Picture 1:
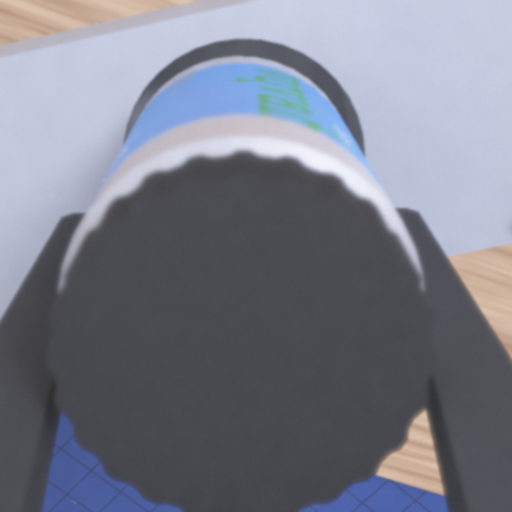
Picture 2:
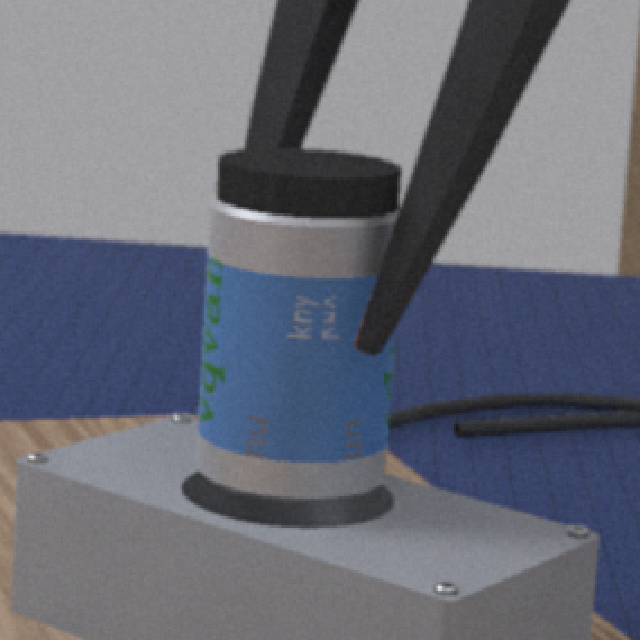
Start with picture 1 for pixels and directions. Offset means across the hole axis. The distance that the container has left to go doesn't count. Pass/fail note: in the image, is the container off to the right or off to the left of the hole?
Off to the left
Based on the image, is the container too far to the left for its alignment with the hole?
Yes
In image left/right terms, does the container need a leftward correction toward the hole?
No
